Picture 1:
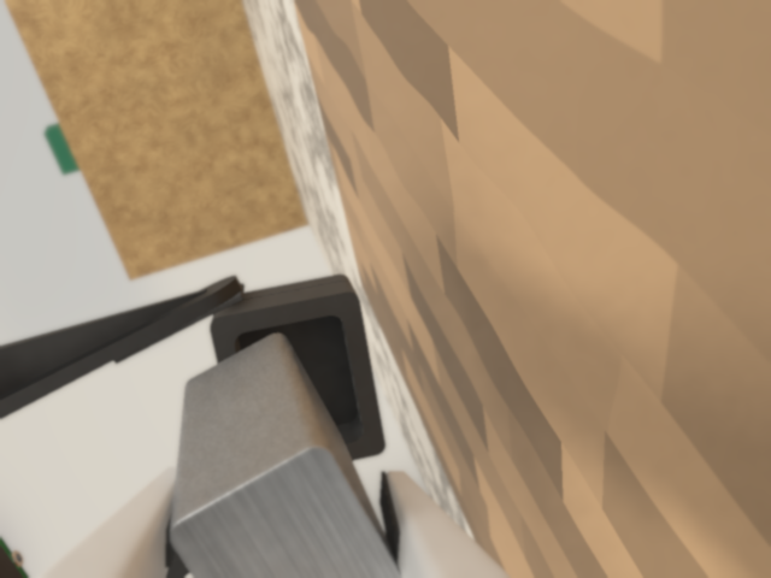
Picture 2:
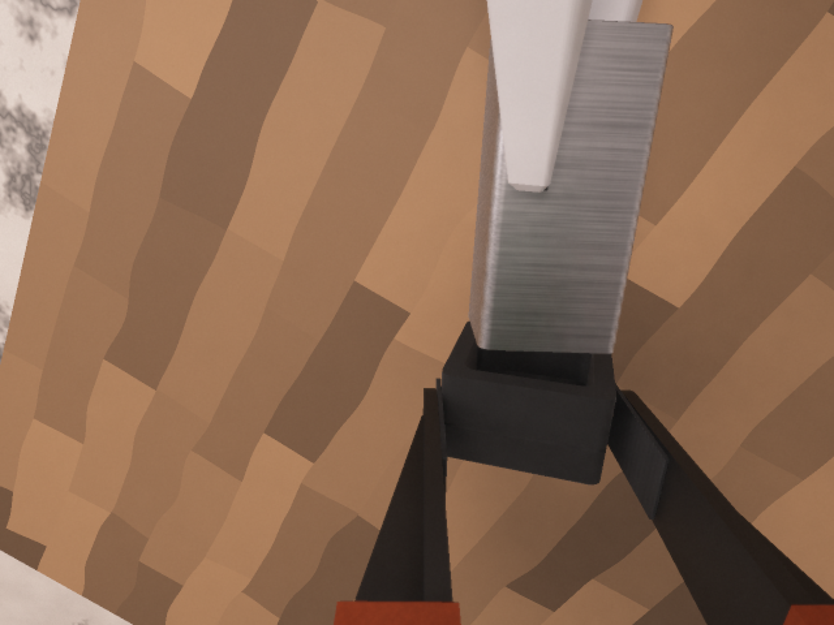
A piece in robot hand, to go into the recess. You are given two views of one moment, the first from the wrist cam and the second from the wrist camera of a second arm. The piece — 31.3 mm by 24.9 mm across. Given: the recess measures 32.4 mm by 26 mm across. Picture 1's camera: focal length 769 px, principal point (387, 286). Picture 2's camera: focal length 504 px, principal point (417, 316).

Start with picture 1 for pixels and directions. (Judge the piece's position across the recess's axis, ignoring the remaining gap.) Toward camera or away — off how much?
2 mm away from the camera.

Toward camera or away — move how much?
2 mm toward the camera.

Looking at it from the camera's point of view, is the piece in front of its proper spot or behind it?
behind

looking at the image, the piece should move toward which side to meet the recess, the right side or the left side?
the right side

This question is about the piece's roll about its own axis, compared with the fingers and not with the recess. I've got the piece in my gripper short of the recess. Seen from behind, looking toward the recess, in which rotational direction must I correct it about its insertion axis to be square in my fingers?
Clockwise

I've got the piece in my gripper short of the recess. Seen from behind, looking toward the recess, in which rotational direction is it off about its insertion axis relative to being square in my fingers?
Counter-clockwise

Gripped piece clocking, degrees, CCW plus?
+30°

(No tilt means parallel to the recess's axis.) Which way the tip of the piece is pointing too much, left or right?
It points too much to the left.

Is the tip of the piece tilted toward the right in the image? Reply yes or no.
no

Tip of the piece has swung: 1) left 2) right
1

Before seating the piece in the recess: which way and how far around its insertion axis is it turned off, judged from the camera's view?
counterclockwise 17°
